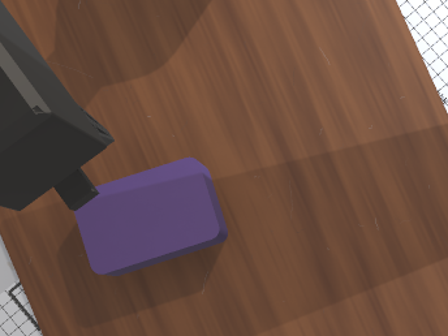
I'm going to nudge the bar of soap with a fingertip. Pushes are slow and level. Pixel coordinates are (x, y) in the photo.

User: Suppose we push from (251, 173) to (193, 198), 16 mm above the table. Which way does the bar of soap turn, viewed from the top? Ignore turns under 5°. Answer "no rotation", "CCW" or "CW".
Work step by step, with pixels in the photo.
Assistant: In the photo, it goes mostly left.
The center of mass is at (151, 218).
The push's line passes through the center of mass.
Pushing left, through the center of mass, slides it with almost no turn.
Answer: no rotation
